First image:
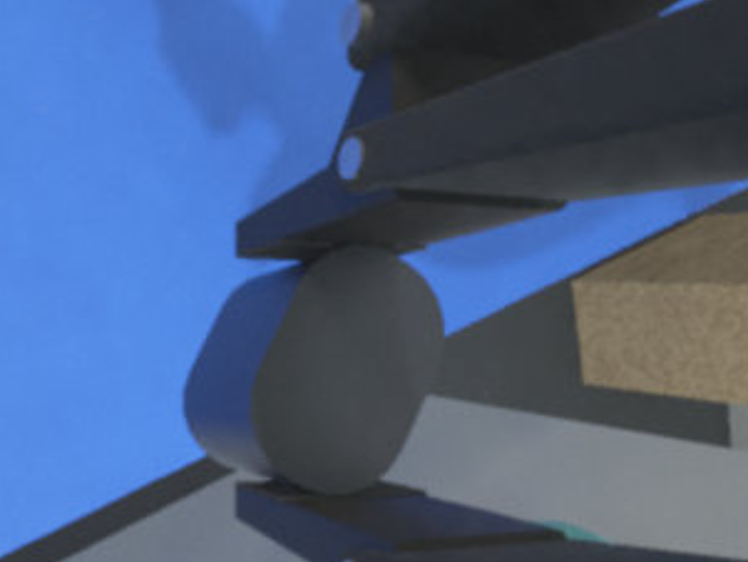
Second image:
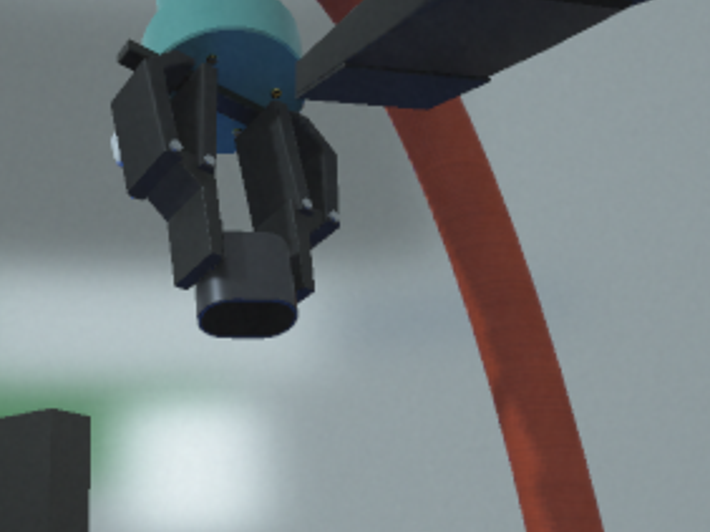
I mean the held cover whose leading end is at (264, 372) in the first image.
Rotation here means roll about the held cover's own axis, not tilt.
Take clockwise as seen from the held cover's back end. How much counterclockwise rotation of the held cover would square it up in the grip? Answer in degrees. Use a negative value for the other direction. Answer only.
28
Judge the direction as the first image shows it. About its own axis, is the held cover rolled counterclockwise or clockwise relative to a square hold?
clockwise
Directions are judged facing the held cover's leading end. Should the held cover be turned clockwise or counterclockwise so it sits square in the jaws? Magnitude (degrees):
clockwise, 28 degrees
